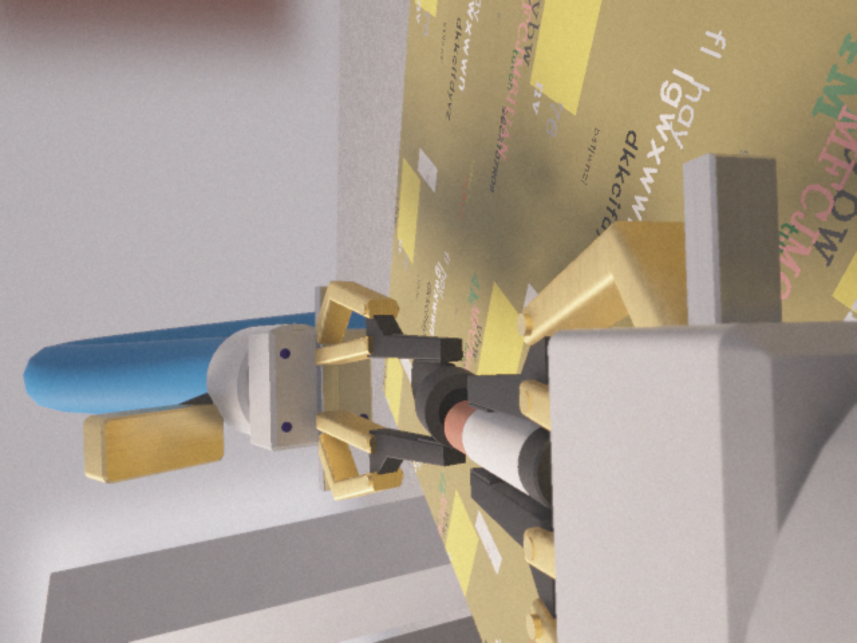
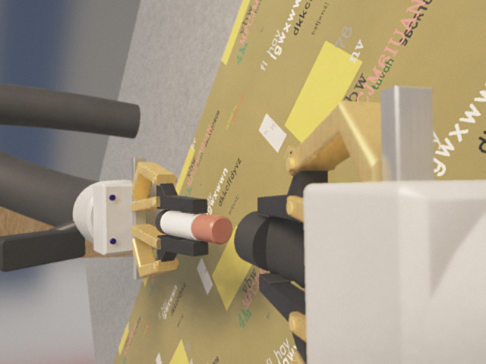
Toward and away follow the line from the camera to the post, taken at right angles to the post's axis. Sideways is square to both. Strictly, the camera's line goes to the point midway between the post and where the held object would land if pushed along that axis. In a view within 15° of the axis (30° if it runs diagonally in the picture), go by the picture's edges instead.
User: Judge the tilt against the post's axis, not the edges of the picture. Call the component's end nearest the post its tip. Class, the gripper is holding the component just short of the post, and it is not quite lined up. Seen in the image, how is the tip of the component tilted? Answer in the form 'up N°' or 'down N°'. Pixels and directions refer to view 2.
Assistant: up 7°
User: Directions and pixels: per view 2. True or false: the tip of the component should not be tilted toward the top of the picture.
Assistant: True
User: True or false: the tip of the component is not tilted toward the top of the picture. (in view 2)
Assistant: False
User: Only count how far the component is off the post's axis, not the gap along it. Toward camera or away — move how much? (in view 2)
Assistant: 5.0 mm toward the camera.
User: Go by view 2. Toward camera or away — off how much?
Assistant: 5.0 mm away from the camera.
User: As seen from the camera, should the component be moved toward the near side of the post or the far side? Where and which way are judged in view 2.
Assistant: near
